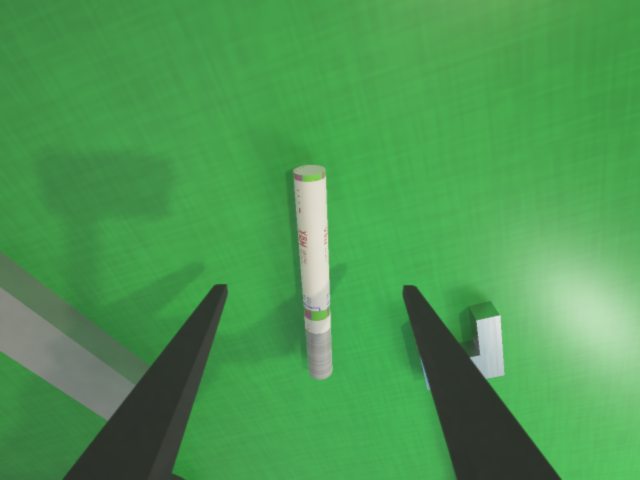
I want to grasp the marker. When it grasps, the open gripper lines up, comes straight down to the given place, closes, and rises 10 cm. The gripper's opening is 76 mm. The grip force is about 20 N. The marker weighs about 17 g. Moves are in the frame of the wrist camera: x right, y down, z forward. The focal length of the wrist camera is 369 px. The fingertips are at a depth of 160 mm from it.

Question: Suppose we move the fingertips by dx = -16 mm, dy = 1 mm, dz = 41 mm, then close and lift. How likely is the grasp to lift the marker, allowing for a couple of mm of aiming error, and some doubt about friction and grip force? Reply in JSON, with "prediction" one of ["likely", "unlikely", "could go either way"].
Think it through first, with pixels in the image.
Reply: Open fingertips: (217, 279) and (356, 280)
Their height above the table: 18 mm
Way in: clear.
Between the pads: nothing. They close 2 mm short of it.
Answer: {"prediction": "unlikely"}
